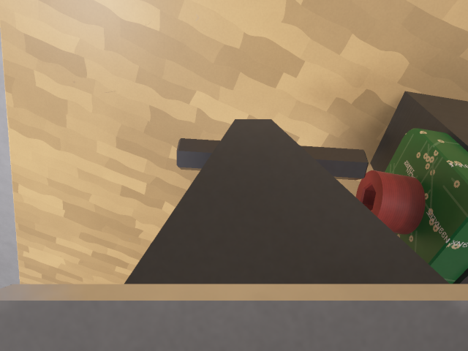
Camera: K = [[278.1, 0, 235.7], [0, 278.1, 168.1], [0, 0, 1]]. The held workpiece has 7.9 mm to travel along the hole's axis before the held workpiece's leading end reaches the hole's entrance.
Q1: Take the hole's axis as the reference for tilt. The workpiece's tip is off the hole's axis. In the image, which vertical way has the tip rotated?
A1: Up
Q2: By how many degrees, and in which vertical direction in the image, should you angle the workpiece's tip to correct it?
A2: 6° down
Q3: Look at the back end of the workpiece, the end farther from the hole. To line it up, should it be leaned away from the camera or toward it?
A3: Away
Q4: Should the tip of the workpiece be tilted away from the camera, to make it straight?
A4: No
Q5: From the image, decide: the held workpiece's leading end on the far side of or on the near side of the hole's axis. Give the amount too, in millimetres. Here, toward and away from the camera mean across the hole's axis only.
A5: Near side, 9.7 mm
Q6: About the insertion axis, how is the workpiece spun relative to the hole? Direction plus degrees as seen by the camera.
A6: CW 17°
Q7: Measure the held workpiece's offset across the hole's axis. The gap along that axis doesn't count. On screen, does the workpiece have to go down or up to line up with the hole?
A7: Down
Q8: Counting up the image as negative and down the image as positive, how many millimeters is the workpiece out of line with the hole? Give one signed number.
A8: -9.9 mm
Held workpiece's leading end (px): (361, 165)
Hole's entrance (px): (367, 198)
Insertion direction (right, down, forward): [0.99, 0.17, -0.03]
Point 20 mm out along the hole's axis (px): (307, 188)
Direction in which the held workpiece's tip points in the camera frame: [1.00, 0.06, 0.02]
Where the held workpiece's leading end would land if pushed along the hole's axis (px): (388, 169)
